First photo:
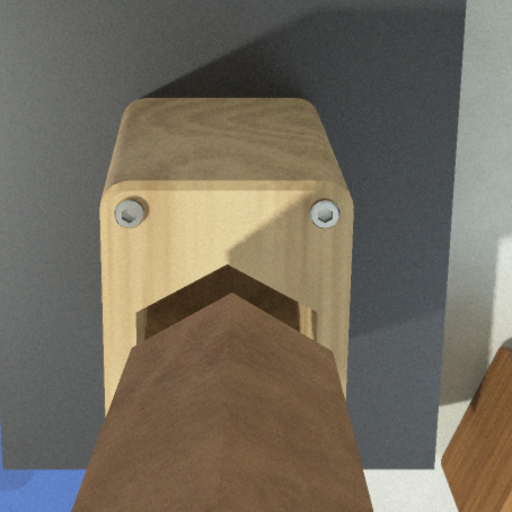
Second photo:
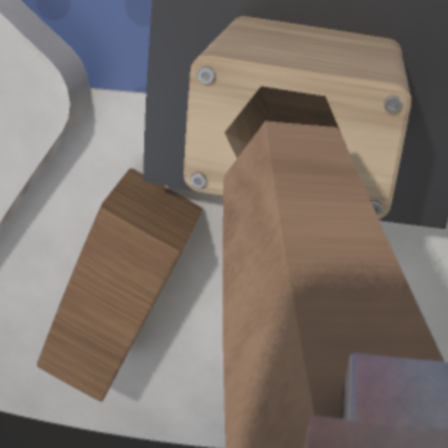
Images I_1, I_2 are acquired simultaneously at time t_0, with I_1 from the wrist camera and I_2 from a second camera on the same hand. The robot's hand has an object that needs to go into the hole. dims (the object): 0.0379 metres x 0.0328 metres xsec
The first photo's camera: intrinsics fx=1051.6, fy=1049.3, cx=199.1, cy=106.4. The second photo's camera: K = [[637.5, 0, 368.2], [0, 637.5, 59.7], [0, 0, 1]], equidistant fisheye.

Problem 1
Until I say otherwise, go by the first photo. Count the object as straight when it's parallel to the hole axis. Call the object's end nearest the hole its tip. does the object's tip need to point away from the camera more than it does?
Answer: no

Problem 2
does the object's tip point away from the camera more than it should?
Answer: yes

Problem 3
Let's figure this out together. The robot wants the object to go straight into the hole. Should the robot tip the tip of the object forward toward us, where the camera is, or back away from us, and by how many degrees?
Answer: Forward toward us, 11.3 degrees.

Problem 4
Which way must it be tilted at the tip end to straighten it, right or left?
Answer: left

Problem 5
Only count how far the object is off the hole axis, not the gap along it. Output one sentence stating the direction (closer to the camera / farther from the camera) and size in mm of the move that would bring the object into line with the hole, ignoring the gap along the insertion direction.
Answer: Move it 5.1 mm farther from the camera.

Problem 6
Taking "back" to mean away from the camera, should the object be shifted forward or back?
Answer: back
